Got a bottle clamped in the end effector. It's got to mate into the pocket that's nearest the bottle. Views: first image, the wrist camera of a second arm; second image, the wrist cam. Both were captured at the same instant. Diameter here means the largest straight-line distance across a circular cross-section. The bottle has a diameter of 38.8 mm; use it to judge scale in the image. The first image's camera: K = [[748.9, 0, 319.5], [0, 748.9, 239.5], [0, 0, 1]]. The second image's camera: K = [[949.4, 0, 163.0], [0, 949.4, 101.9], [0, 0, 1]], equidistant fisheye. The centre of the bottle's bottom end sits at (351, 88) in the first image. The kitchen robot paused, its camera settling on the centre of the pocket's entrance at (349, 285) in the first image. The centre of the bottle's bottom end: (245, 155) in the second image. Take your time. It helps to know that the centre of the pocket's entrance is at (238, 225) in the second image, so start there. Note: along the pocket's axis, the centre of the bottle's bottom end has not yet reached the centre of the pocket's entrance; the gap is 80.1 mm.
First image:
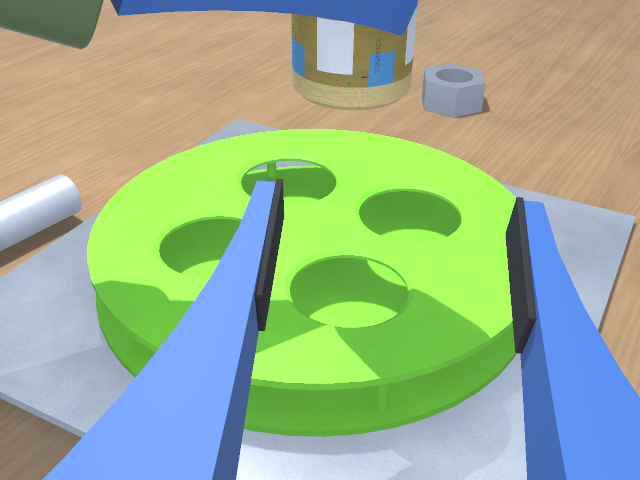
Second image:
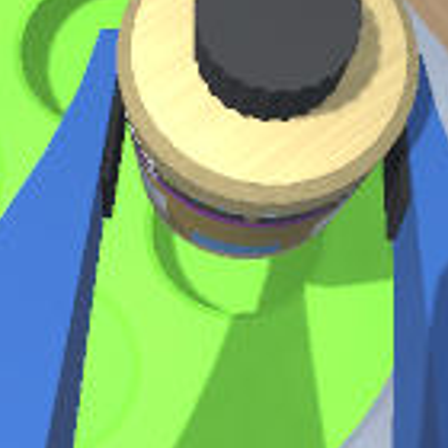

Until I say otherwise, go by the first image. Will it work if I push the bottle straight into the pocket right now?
Yes. It's lined up and straight, so slide it straight in.
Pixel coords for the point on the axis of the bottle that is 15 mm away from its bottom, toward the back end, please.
(352, 44)
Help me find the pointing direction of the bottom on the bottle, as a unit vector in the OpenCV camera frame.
[-0.01, 0.83, 0.56]
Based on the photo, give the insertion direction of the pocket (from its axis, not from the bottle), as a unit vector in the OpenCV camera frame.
[-0.01, 0.83, 0.56]
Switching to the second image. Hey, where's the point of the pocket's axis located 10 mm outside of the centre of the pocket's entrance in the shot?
(240, 218)
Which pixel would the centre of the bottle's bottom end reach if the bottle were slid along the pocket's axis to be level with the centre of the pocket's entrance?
(228, 228)
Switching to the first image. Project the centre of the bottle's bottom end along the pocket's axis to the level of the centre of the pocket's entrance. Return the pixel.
(344, 282)
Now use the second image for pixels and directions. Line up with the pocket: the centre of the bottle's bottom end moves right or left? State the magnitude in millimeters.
right, 2.8 mm
